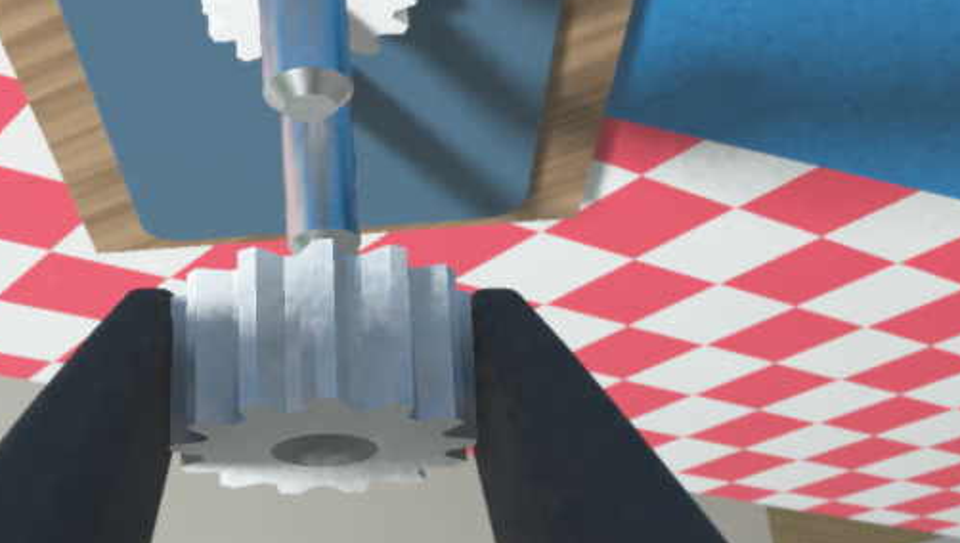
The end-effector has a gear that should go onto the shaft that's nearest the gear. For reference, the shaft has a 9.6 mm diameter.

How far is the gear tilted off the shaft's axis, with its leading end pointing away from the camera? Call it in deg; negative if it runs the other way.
0

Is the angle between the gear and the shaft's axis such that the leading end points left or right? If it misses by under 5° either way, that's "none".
none

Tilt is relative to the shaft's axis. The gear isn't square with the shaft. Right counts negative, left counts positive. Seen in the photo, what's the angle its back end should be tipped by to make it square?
-2°

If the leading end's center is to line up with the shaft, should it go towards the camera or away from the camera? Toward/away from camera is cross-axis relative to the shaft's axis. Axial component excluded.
away

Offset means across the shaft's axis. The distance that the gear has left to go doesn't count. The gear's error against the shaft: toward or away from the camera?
Toward

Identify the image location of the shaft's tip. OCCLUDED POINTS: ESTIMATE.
x=309, y=108

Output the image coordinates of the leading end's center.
x=320, y=304

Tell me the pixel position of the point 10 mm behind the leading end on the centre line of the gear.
x=323, y=400

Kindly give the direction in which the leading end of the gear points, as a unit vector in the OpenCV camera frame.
[-0.03, -0.94, 0.35]

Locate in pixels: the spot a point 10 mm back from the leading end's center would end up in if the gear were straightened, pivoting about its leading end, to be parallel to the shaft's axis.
x=326, y=400

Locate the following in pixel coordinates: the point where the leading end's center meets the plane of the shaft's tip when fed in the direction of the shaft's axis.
x=307, y=99
